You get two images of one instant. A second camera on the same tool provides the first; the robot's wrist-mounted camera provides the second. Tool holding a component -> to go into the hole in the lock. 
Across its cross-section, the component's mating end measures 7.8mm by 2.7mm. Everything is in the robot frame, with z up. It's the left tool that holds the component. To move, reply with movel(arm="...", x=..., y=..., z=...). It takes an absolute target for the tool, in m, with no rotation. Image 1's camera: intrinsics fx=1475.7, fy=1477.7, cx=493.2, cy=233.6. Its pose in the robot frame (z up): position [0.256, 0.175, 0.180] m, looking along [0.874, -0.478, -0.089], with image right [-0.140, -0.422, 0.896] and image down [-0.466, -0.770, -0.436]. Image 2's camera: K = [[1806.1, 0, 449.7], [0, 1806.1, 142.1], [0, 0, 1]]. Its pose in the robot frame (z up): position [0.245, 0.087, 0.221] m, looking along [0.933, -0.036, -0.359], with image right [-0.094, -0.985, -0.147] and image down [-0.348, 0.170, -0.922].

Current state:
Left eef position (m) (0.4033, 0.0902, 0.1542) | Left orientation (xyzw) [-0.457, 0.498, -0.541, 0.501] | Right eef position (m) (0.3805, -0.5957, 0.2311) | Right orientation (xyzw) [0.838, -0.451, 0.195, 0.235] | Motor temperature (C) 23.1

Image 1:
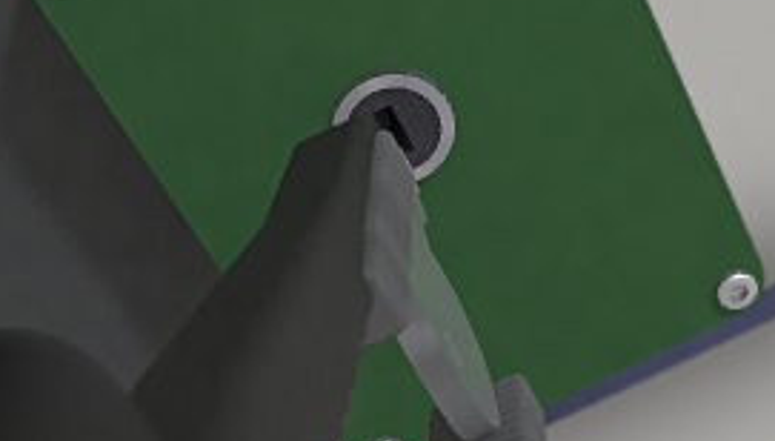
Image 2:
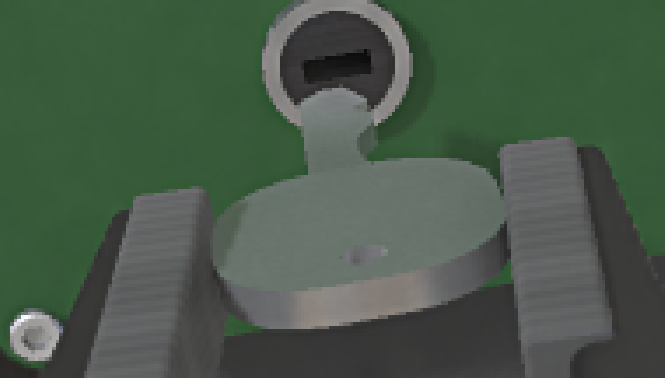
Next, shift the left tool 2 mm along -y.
movel(arm="left", x=0.4033, y=0.0882, z=0.1542)
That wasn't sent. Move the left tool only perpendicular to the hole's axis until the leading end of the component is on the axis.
movel(arm="left", x=0.4033, y=0.0890, z=0.1544)
